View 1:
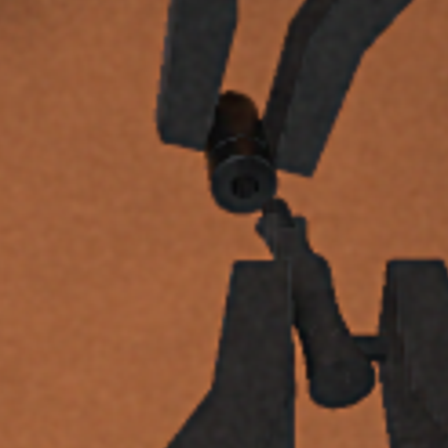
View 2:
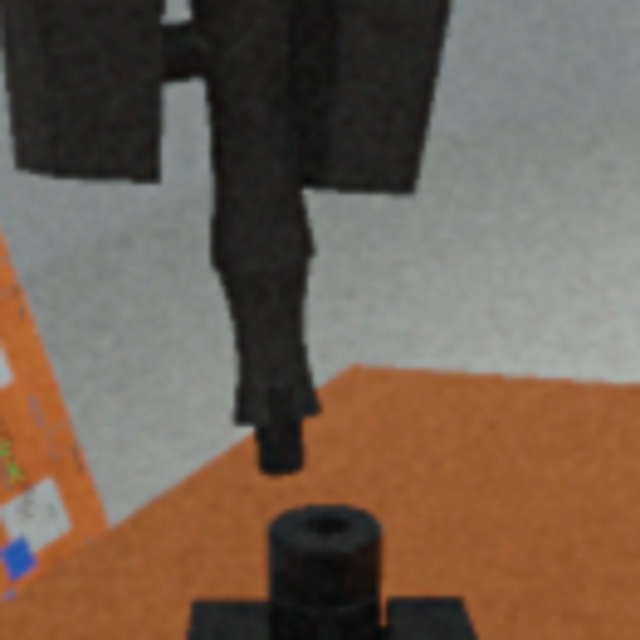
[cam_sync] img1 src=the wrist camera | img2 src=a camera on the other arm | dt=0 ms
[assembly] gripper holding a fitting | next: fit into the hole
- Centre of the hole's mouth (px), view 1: [244, 186]
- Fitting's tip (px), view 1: [274, 208]
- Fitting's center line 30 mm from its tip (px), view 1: [322, 332]
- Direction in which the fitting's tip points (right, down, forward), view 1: [-0.20, -0.69, 0.70]
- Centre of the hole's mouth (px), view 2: [324, 525]
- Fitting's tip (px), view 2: [281, 468]
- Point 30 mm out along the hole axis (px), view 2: [326, 172]
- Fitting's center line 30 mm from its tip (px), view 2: [247, 89]
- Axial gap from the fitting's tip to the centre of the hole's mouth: 6.1 mm
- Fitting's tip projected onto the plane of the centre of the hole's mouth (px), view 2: [283, 529]
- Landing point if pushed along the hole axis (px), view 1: [269, 188]
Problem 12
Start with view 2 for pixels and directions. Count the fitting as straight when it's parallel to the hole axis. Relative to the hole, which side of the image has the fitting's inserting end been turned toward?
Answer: Right
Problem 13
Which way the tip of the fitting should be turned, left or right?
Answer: It should be turned to the left.
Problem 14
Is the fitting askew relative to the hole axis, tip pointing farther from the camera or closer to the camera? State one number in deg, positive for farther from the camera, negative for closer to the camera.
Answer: +1
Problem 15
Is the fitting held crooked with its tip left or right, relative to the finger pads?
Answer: Right
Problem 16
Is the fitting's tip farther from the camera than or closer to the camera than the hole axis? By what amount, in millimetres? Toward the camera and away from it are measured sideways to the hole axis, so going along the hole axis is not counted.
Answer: Closer, 0.9 mm
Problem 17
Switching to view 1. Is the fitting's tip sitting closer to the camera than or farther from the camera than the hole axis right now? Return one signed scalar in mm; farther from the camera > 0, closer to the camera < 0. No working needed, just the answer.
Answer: +1.4
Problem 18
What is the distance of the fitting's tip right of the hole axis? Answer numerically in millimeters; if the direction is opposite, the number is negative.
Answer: +3.8
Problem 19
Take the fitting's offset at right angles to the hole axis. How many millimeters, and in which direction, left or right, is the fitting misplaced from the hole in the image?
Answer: 3.8 mm, right
